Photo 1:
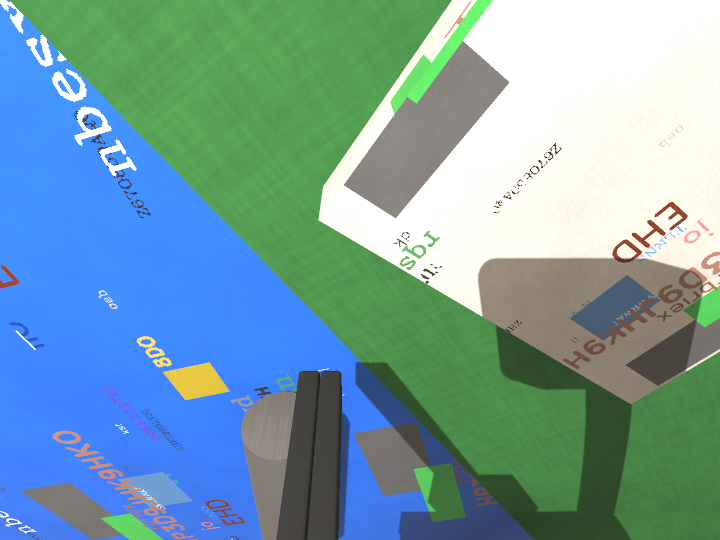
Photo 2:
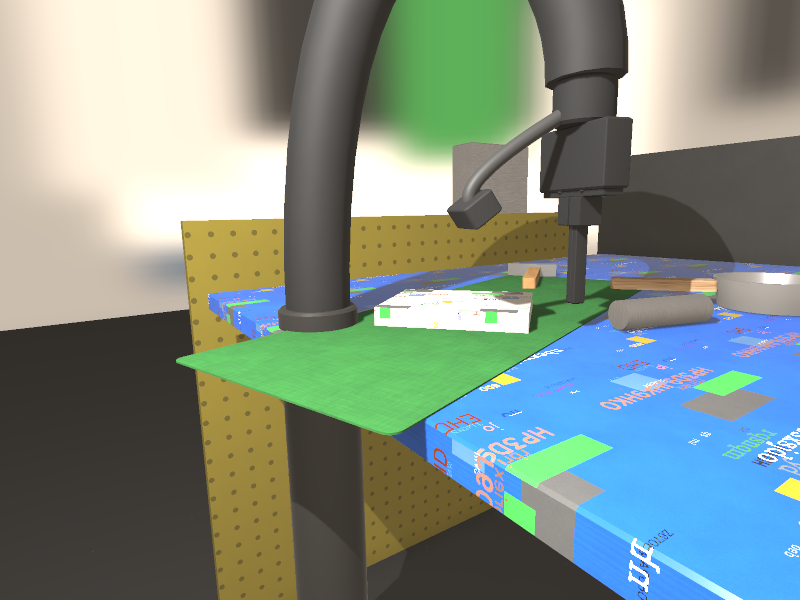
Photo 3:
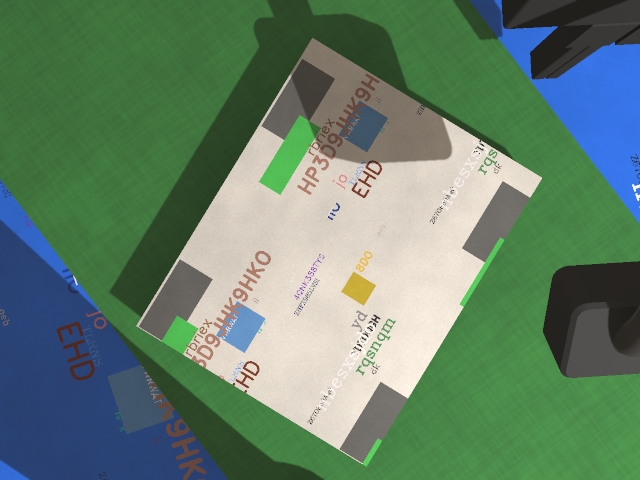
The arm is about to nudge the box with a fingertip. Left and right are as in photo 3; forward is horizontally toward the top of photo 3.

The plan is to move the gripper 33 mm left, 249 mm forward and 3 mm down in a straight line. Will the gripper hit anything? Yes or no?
Yes
